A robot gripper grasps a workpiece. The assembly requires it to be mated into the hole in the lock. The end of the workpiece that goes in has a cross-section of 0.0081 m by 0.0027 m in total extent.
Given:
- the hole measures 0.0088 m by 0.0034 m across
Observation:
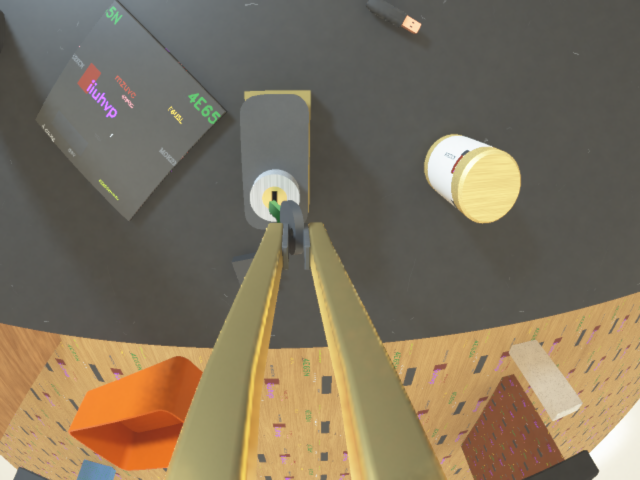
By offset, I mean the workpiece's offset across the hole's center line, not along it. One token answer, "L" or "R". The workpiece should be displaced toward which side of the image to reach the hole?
R
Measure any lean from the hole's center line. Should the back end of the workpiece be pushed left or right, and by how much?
Left, 17°
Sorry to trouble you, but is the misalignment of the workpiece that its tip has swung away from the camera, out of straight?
Yes
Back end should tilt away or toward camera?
away
